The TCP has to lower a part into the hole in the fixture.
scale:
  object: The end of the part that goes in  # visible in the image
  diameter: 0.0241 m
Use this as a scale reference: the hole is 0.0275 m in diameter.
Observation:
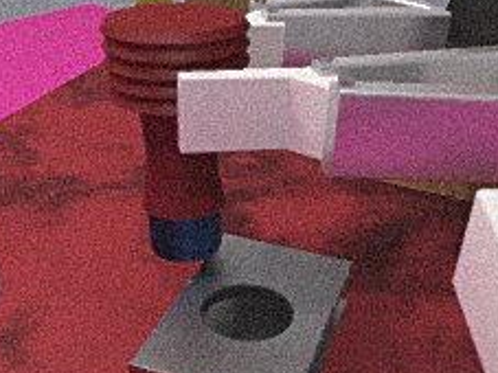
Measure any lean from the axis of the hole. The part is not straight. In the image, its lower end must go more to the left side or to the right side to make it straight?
left
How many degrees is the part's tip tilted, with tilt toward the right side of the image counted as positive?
2°
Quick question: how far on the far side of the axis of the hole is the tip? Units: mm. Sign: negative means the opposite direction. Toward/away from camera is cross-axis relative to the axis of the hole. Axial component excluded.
+32
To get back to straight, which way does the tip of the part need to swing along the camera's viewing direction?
Away from the camera
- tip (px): x=186, y=245
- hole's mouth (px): x=247, y=311
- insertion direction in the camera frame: [-0.04, 0.82, 0.57]
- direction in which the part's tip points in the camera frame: [0.00, 0.85, 0.52]
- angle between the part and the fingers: 92°
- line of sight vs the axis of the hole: 53°
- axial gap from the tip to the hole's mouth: 3 mm
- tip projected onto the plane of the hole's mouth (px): x=186, y=254
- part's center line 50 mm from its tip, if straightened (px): x=185, y=105
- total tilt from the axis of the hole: 4°
